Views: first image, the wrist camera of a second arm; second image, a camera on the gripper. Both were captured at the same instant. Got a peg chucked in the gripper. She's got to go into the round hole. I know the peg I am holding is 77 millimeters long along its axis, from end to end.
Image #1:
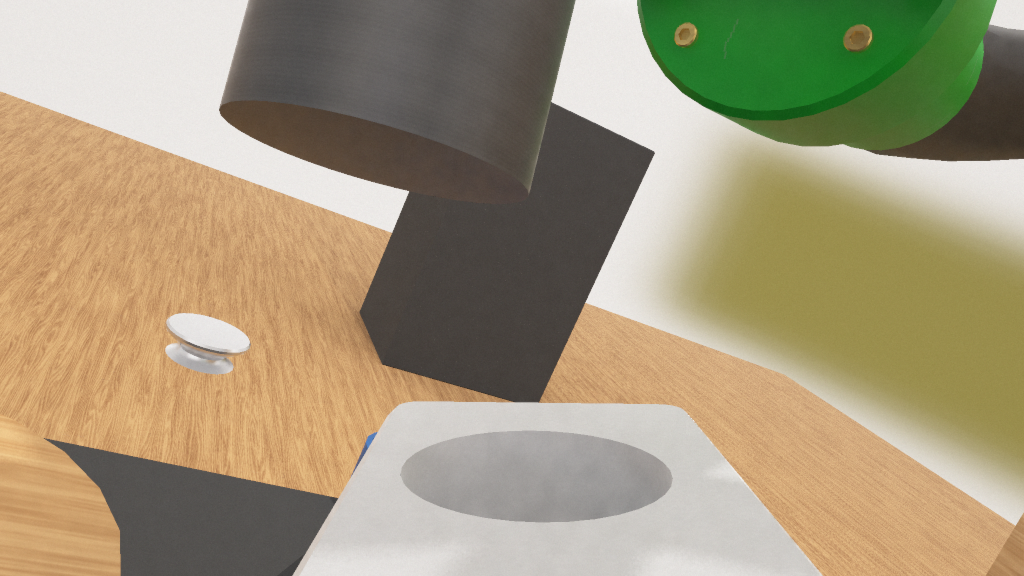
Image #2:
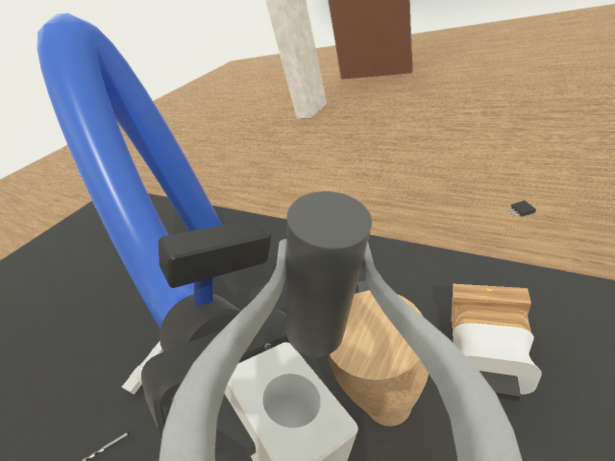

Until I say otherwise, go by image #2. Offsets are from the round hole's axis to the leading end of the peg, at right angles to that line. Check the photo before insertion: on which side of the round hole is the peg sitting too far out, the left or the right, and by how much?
The right, 5.2 mm
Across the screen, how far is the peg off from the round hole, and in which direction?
5.2 mm to the right
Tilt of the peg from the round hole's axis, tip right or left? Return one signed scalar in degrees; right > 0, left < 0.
2
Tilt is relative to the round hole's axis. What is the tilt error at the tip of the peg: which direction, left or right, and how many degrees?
Right, 2°
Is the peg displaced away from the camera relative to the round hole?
Yes
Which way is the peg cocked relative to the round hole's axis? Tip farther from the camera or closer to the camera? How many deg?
farther, 16°
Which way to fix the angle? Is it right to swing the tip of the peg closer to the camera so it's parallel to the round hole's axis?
yes
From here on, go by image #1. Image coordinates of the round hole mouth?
(535, 468)
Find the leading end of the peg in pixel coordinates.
(378, 159)
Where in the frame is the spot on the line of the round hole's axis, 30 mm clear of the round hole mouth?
(540, 197)
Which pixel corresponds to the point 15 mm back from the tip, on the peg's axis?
(416, 11)
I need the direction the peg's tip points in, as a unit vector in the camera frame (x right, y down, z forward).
[-0.23, 0.97, -0.07]
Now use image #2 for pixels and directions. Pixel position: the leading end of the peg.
(315, 329)
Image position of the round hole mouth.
(291, 398)
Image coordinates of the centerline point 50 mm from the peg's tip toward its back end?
(323, 266)
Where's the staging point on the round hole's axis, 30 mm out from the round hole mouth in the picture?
(298, 358)
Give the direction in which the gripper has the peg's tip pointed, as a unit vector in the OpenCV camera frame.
[-0.05, 0.72, 0.70]
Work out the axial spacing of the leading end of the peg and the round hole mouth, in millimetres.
33.3 mm
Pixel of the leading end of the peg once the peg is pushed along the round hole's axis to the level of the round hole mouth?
(306, 372)
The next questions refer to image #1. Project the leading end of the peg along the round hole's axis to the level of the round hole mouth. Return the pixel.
(380, 495)
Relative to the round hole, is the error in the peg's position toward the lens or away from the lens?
Toward the lens
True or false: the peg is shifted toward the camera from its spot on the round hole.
True
